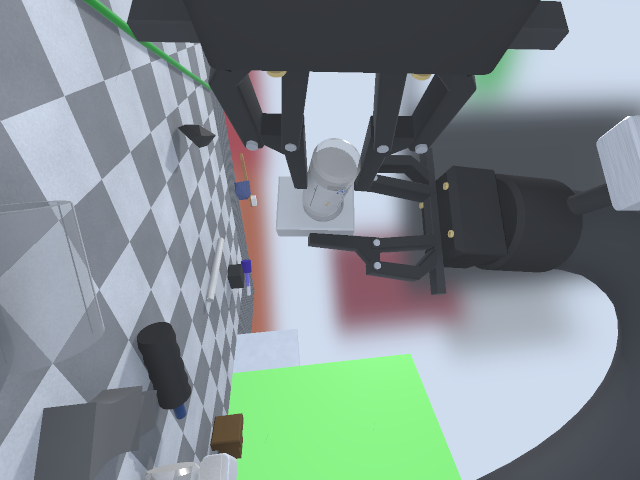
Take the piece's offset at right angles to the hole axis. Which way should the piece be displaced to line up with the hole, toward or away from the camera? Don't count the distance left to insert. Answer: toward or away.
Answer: away

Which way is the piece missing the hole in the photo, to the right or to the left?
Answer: It's missing it to the left.

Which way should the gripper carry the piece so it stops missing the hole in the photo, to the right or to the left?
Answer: It should carry it to the right.

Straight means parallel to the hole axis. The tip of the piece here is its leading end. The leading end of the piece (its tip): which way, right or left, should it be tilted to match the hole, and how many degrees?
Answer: Right, 9°

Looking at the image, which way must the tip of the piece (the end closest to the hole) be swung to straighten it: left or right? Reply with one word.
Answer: right
